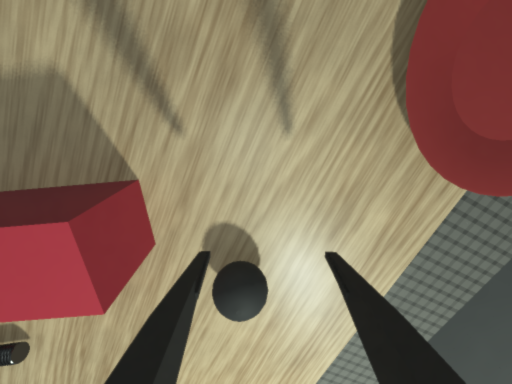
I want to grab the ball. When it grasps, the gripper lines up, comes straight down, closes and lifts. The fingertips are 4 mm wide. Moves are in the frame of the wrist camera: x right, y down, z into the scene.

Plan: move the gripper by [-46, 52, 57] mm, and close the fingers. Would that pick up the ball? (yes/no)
no
